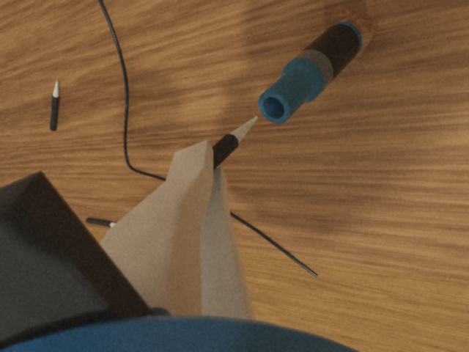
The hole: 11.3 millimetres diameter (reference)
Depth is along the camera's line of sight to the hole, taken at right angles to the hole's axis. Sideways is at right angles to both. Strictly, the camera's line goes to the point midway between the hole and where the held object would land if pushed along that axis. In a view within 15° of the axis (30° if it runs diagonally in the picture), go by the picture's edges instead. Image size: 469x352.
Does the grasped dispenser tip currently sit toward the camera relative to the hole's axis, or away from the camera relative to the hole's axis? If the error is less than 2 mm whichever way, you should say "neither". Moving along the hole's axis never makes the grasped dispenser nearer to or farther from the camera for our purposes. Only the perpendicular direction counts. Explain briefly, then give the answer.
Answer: Tip at (256, 117), hole at (273, 108)
Gap along the axis ≈ 7.6 mm
Pushed straight in, it lands at (265, 109)
Its miss has a component of 6.6 px away from the camera
Scale that way ≈ 1.56 px/mm
Offset = 6.6 / 1.56 = 4.2 mm
Answer: Away
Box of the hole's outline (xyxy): [263, 96, 284, 118]
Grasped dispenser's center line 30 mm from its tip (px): (217, 154)
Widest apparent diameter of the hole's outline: 25 px
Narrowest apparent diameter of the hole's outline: 18 px
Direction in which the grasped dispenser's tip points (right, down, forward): [0.58, -0.60, 0.55]
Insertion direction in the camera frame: [0.58, -0.60, 0.55]
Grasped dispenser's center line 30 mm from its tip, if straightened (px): (217, 154)
